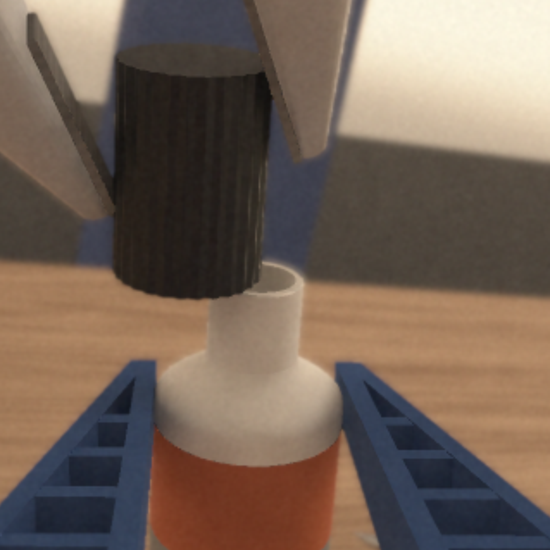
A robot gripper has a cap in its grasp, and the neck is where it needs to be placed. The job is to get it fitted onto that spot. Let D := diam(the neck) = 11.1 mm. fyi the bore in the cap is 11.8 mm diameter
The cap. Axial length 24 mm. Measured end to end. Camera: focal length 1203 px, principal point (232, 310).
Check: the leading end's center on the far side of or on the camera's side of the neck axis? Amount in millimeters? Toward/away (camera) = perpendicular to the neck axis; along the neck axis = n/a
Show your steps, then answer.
Leading end at (186, 271), neck at (257, 277)
Gap along the axis ≈ 2.5 mm
Pushed straight on, it lands at (185, 291)
Its miss has a component of 17.4 px towards the camera
Scale that way ≈ 3.32 px/mm
Offset = 17.4 / 3.32 = 5.2 mm
Answer: 5.2 mm to the camera's side
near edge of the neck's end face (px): (257, 296)
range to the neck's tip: 14.1 cm
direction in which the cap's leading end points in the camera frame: [-0.05, 0.91, 0.40]
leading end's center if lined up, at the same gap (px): (258, 258)
